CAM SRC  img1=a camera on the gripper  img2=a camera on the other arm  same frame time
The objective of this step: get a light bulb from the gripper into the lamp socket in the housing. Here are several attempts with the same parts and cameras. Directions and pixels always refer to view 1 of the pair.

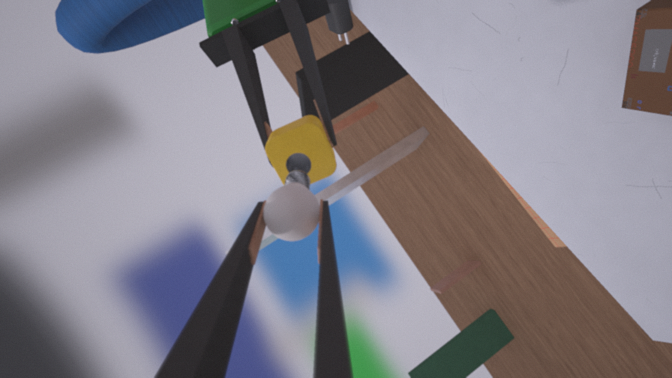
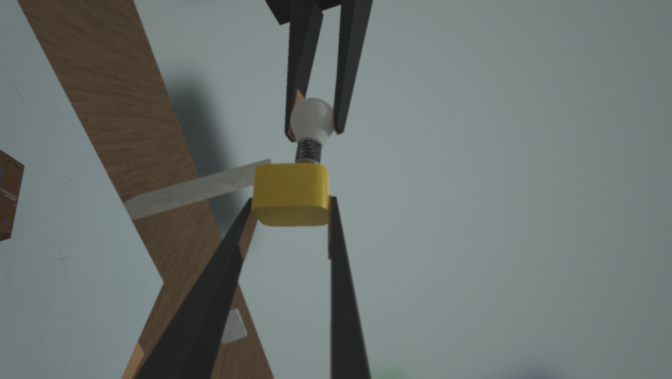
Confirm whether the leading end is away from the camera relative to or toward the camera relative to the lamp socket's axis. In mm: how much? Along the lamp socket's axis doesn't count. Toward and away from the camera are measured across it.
Away, 4.5 mm
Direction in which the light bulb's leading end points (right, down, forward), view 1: [-0.01, -0.53, 0.85]
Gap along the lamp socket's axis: 8.7 mm

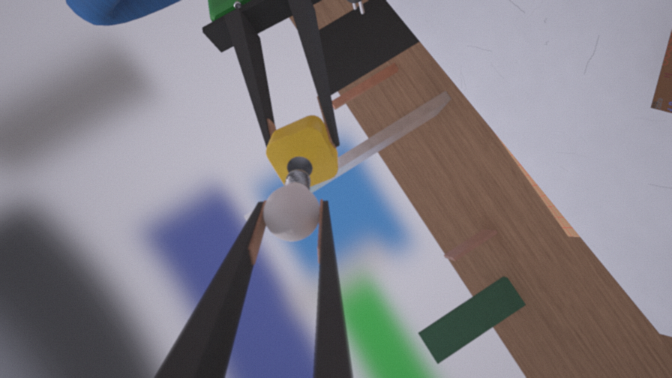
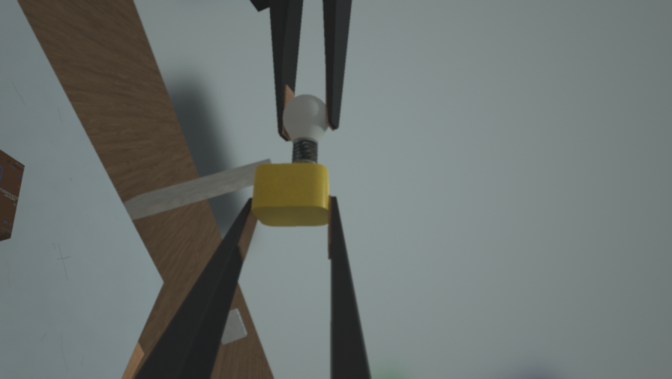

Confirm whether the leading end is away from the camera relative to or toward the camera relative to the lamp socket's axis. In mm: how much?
Away, 2.2 mm
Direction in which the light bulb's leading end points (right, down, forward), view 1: [0.00, -0.54, 0.84]
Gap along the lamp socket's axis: 7.5 mm

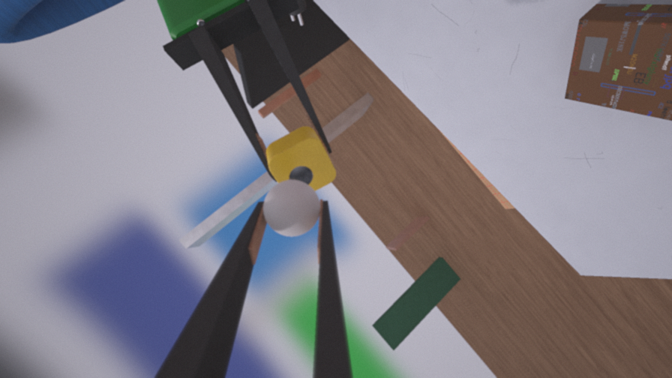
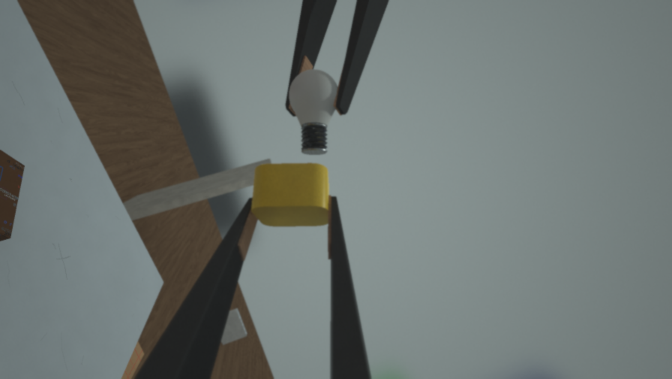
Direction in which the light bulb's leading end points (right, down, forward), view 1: [-0.13, -0.27, 0.95]
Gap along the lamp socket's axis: 12.3 mm

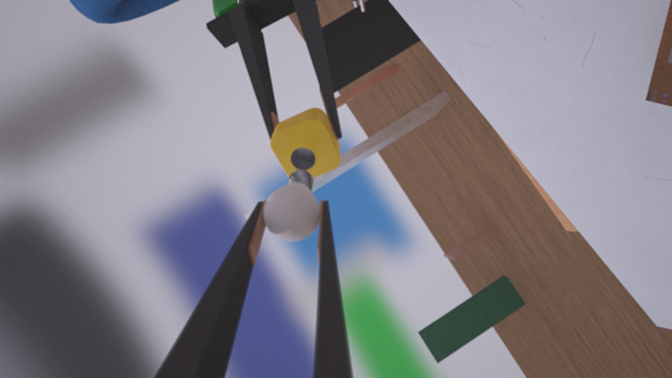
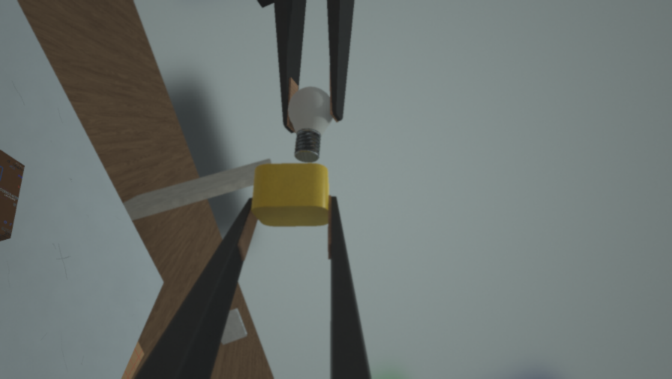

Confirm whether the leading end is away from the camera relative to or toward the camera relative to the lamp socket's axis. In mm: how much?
Away, 4.1 mm
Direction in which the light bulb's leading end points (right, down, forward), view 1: [0.05, -0.55, 0.83]
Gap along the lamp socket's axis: 13.2 mm

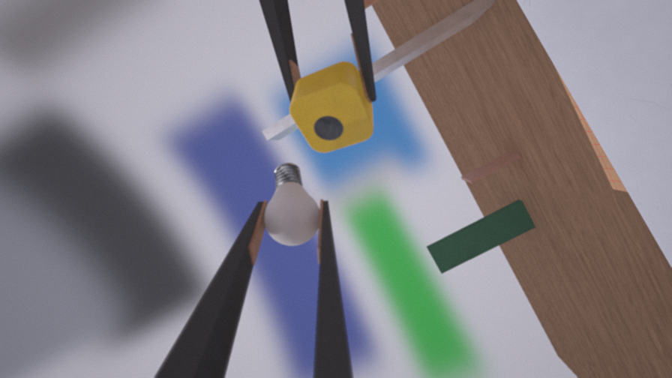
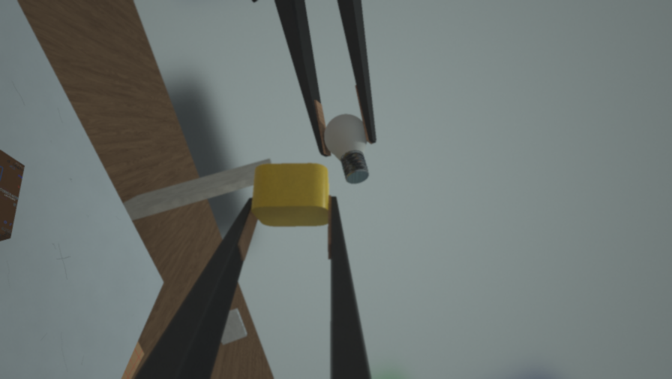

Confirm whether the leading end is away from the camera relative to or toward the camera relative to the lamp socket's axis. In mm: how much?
Away, 23.9 mm
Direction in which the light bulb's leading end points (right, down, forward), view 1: [-0.18, -0.77, 0.61]
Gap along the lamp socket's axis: 5.6 mm

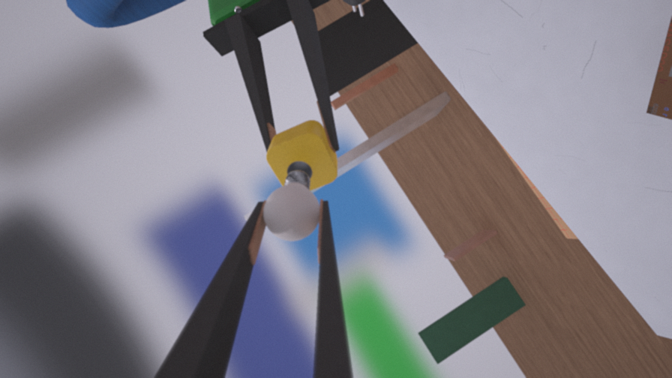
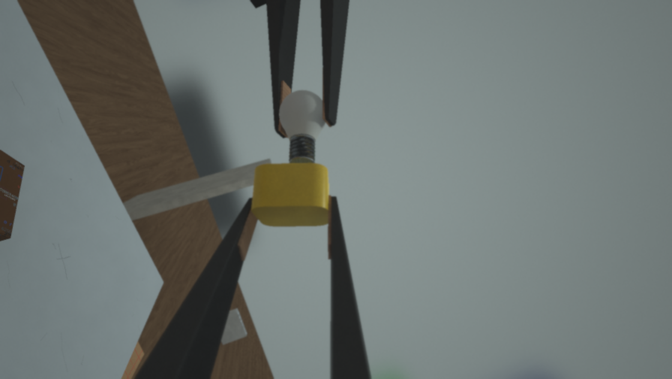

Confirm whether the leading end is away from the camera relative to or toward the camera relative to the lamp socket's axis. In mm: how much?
0.0 mm
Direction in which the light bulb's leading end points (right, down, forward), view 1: [-0.01, -0.53, 0.85]
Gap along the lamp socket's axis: 8.0 mm
